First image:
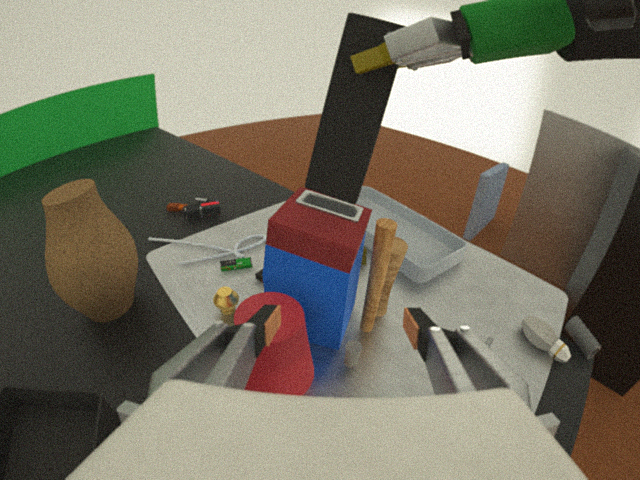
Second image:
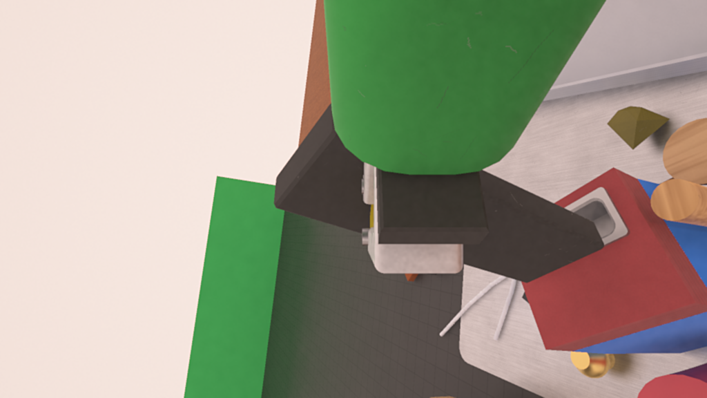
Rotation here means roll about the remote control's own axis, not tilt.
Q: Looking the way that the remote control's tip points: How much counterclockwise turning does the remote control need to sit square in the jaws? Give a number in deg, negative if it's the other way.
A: -9
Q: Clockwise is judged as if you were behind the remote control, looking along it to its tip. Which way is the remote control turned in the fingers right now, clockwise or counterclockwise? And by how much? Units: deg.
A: 9° counterclockwise
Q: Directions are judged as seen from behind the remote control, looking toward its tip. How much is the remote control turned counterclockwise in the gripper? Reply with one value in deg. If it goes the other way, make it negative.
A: 9
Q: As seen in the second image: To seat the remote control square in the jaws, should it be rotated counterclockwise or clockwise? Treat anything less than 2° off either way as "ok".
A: Clockwise
